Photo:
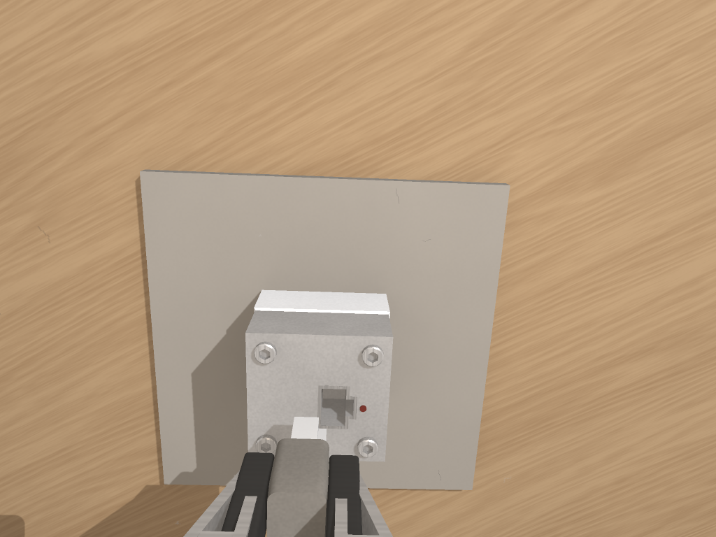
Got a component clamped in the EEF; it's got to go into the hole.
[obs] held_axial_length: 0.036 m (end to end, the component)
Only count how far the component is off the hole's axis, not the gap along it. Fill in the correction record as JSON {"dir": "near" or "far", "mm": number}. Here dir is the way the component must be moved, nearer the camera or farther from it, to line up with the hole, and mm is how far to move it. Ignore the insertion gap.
{"dir": "near", "mm": 3}
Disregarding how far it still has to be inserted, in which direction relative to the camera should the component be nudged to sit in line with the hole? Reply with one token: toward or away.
toward
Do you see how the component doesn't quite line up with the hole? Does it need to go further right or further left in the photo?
It needs to go further right.
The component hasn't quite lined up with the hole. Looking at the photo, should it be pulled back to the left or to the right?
It should be pulled back to the right.
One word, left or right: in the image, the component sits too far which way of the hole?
left
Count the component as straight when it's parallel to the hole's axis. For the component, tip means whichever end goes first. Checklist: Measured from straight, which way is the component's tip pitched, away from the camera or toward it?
The tip is pitched 5° away from the camera.
